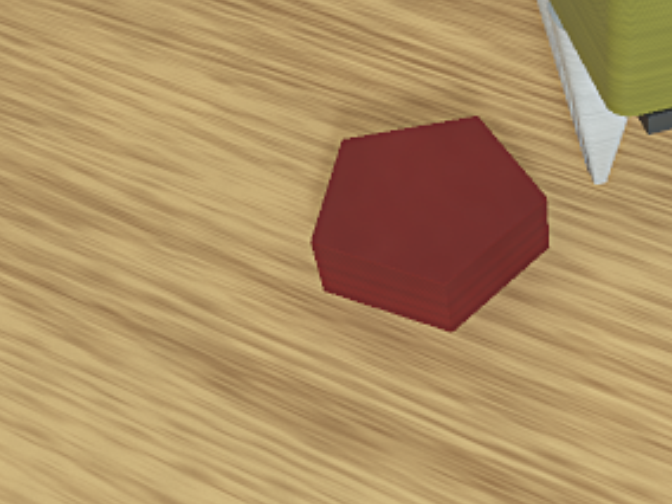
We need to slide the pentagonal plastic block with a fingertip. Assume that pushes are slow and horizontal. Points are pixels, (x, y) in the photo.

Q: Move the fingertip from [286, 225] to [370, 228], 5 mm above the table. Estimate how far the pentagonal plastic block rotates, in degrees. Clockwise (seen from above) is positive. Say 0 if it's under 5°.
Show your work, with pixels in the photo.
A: In the photo, it goes mostly right.
The center of mass is at [428, 217]. Projected to the push's height, it's at [431, 231].
The push's line passes through the center of mass.
Pushing right, through the center of mass, slides it with almost no turn.
Answer: 0
